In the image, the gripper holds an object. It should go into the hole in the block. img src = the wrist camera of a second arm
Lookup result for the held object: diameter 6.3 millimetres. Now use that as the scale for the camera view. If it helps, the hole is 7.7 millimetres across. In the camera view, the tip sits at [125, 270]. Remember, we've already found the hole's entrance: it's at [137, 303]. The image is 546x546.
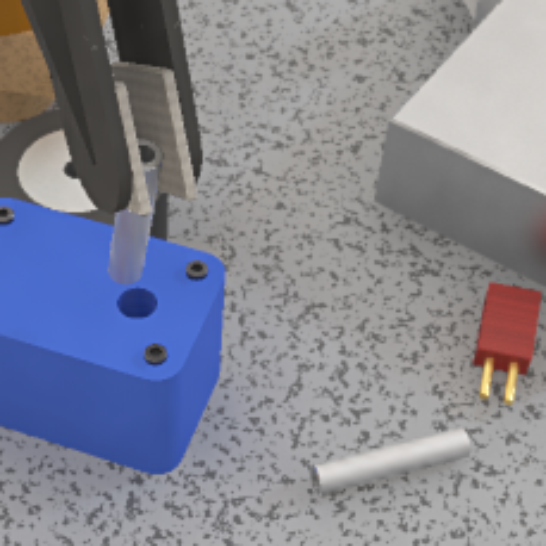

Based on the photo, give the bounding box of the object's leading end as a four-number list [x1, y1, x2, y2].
[107, 256, 142, 284]
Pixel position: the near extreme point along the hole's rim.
[137, 318]
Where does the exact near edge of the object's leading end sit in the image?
[125, 284]
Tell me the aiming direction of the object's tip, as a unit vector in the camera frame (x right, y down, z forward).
[-0.10, 0.47, 0.88]
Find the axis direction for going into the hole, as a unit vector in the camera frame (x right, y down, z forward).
[0.02, 0.56, 0.83]
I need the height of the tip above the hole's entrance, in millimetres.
11 mm
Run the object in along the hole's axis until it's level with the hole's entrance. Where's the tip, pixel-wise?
[126, 310]
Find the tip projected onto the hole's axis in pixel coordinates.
[136, 263]
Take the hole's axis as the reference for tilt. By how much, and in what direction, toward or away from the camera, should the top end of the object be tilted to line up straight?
6° away from the camera
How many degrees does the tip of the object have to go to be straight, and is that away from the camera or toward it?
6°, toward the camera
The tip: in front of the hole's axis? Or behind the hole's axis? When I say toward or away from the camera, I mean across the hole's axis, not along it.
in front
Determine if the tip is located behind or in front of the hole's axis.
in front
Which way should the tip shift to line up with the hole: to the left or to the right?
right
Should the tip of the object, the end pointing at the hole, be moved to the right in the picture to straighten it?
Yes
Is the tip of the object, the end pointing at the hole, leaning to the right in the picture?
No
